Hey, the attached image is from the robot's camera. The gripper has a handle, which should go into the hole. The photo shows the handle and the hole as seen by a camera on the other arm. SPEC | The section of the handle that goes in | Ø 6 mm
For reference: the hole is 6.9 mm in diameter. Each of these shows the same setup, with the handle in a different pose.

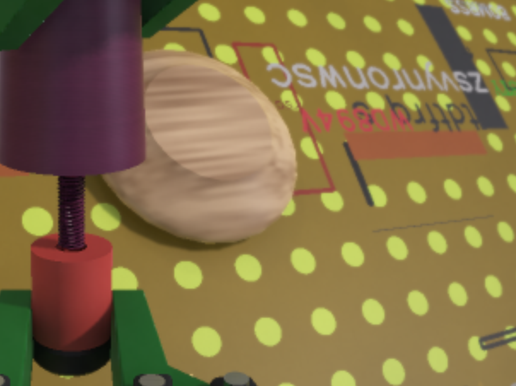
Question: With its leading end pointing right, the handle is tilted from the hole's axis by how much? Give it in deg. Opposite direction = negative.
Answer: 0.0

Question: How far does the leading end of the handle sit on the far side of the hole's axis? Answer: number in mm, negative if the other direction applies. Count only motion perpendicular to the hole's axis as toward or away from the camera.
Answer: 0
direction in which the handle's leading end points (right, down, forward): [0.00, 0.96, 0.27]

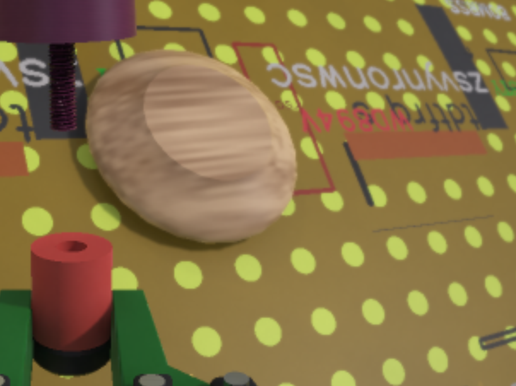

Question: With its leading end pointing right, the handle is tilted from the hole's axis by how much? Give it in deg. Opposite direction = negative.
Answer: +0.8

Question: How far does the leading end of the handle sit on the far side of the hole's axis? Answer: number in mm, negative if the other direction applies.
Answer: +5
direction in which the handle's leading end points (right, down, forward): [0.02, 0.96, 0.28]

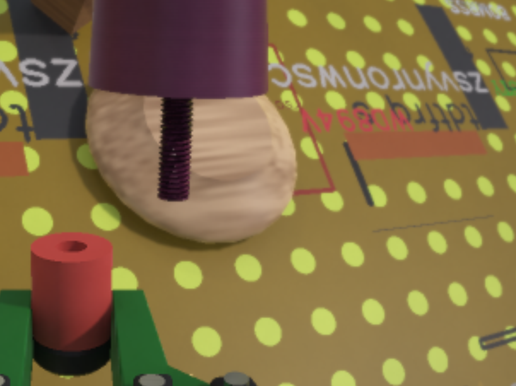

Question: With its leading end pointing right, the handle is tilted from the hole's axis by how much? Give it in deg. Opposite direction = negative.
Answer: -0.9

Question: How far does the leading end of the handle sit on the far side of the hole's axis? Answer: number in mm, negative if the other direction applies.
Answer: -23
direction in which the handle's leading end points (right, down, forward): [-0.01, 0.97, 0.24]

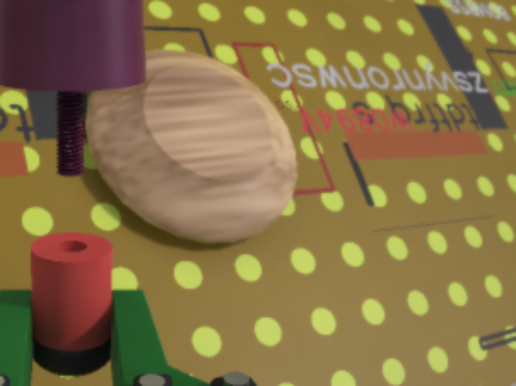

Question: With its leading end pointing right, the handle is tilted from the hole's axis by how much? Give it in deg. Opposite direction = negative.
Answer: +0.2

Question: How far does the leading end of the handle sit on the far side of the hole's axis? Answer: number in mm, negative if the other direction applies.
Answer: 0
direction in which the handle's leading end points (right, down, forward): [0.01, 0.96, 0.27]

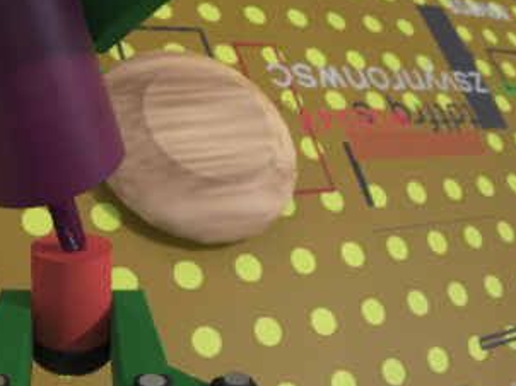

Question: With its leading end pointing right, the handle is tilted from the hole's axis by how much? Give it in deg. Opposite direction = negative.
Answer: +14.1

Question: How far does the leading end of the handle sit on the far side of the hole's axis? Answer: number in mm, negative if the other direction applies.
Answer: -2
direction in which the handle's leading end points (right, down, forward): [0.25, 0.85, 0.47]

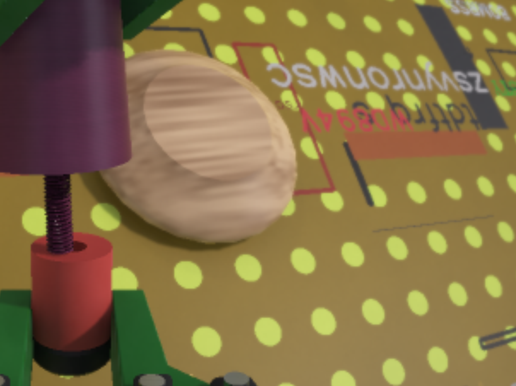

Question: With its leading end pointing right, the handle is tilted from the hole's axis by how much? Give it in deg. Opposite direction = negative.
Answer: +1.9

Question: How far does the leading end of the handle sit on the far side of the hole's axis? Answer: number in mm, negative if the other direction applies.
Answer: -3
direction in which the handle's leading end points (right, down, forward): [0.04, 0.97, 0.22]
